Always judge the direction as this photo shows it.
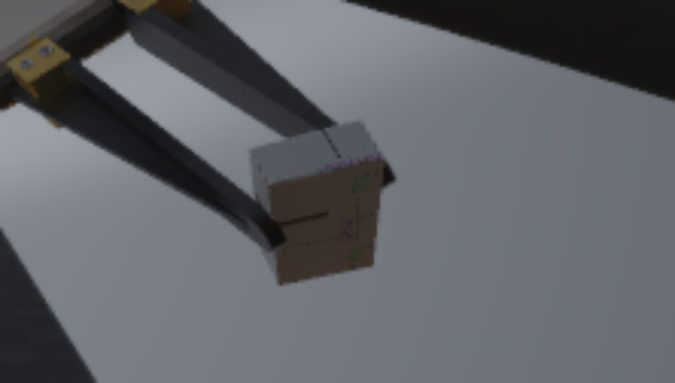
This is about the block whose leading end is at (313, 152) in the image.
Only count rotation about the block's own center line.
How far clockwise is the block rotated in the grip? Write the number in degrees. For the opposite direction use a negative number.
+18.4

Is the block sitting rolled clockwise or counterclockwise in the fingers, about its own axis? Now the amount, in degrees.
18.4° clockwise
